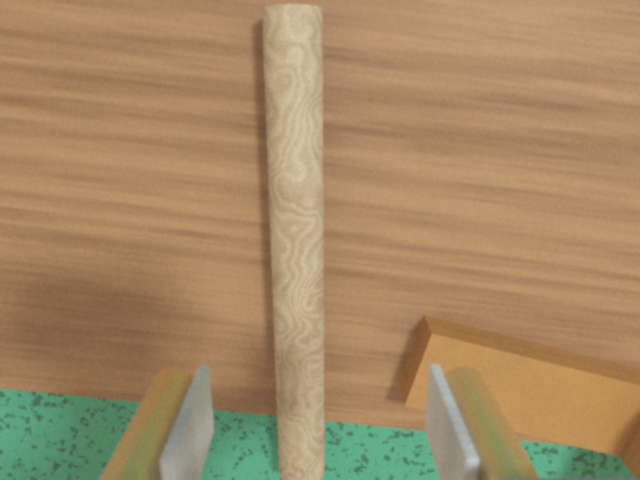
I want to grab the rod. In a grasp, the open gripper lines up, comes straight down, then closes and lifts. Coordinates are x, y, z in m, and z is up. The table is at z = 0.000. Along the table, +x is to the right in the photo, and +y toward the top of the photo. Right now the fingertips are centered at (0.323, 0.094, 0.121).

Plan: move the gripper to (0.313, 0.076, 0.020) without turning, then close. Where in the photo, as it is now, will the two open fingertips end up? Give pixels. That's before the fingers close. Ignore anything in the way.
(241, 288) and (351, 287)

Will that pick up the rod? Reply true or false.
false
